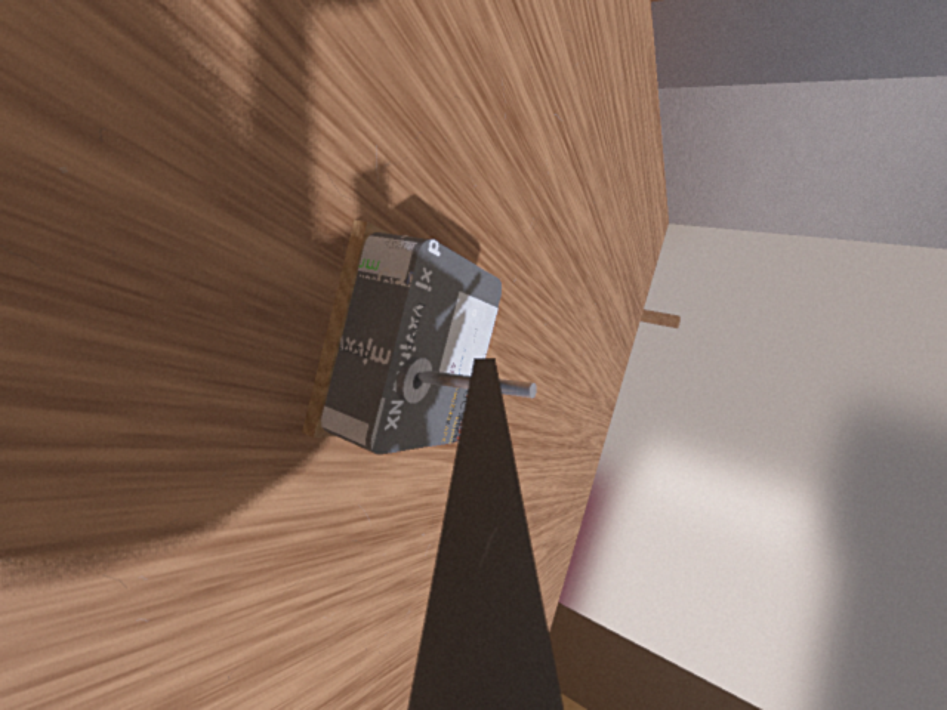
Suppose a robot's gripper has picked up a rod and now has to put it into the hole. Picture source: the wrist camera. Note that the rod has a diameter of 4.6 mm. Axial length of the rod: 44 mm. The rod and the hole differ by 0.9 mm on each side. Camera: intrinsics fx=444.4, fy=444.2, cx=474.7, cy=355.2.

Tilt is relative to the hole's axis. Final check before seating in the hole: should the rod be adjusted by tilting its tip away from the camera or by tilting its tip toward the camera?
It should be adjusted by tilting its tip 7.7° toward the camera.

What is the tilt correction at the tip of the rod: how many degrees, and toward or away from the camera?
7.7° toward the camera

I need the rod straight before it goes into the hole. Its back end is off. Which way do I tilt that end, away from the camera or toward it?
Away from the camera.

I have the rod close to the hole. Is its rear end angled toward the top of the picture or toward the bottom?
Top

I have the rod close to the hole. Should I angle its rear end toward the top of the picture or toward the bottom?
Bottom

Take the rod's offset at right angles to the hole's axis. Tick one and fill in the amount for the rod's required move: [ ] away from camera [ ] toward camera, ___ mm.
Away from camera, 1.8 mm

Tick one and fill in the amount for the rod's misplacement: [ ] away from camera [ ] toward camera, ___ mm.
Toward camera, 1.8 mm

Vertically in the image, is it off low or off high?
High
